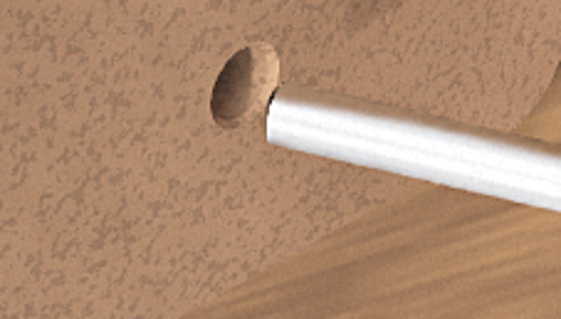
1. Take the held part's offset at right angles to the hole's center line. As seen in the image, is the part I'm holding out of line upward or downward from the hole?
downward

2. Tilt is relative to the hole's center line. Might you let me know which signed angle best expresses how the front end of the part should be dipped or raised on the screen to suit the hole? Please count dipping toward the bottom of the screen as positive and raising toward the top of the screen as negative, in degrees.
-13°

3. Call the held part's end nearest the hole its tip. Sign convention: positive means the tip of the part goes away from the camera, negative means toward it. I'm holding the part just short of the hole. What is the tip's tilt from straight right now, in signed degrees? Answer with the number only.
-16

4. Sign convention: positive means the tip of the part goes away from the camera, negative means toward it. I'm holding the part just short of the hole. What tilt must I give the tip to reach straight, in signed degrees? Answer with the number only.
16

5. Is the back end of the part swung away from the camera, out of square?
Yes

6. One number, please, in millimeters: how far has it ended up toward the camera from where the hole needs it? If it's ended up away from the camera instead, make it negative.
+1.5 mm

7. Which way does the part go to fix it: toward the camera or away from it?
Away from the camera, 1.5 mm.
